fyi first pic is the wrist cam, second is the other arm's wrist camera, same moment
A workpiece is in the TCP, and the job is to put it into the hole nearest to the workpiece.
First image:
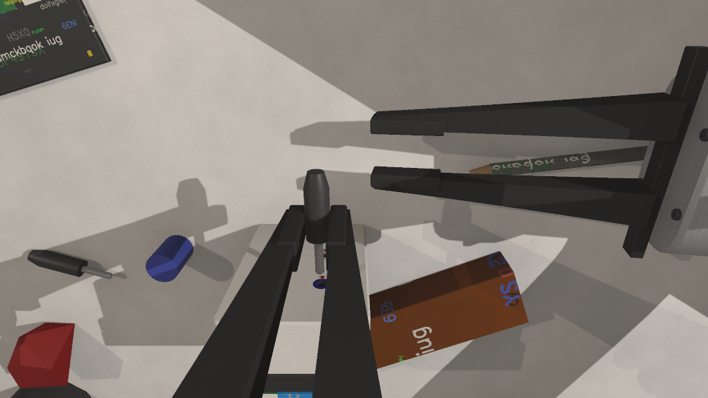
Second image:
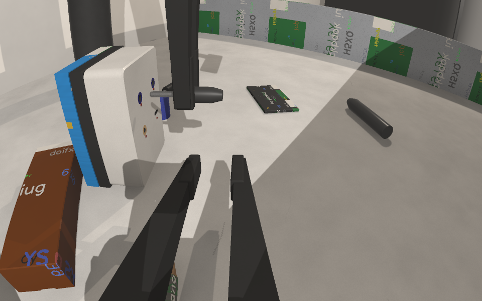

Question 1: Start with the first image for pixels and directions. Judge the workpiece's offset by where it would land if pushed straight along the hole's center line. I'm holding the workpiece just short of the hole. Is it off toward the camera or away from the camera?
It's off toward the camera.
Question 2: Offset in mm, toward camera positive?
2.5 mm
